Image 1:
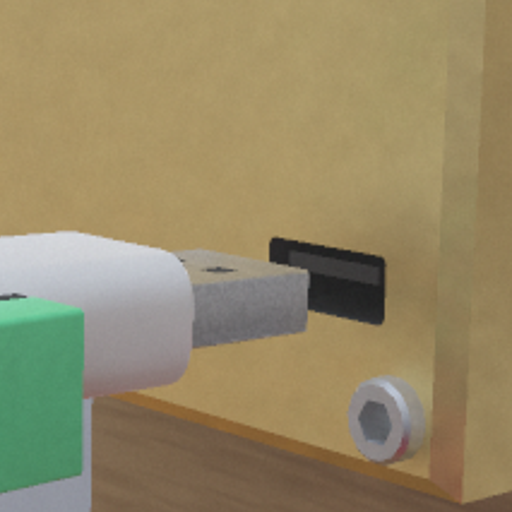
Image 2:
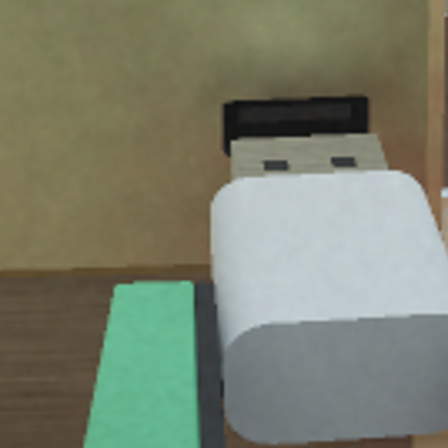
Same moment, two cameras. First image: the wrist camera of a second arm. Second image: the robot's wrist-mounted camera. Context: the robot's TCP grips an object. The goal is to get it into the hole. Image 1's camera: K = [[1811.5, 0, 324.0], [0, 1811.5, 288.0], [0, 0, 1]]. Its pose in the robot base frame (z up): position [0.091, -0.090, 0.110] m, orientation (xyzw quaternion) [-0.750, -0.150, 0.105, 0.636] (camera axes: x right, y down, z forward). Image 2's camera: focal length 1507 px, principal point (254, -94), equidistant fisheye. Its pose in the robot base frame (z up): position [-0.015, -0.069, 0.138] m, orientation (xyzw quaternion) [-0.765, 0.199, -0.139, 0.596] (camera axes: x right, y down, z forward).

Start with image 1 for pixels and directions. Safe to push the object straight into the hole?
Yes. It's lined up and straight, so guide it straight in.
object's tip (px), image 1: (253, 289)
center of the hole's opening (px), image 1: (325, 280)
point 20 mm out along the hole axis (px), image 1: (113, 306)
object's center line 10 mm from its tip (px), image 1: (145, 302)
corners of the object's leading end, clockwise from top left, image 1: (200, 248), (311, 269), (309, 332), (199, 307)
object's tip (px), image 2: (304, 160)
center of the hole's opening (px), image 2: (296, 126)
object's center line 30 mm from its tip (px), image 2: (344, 349)
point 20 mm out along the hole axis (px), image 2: (317, 230)
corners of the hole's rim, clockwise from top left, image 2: (221, 101), (369, 94), (369, 150), (223, 157)
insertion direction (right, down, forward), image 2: [-0.05, -0.25, 0.97]
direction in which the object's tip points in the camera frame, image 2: [-0.06, -0.25, 0.97]
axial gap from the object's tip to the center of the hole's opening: 7.3 mm
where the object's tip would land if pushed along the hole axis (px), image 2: (296, 126)
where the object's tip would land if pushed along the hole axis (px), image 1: (325, 280)
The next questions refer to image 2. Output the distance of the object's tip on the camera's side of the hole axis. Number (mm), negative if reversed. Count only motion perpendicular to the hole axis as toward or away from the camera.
0.0
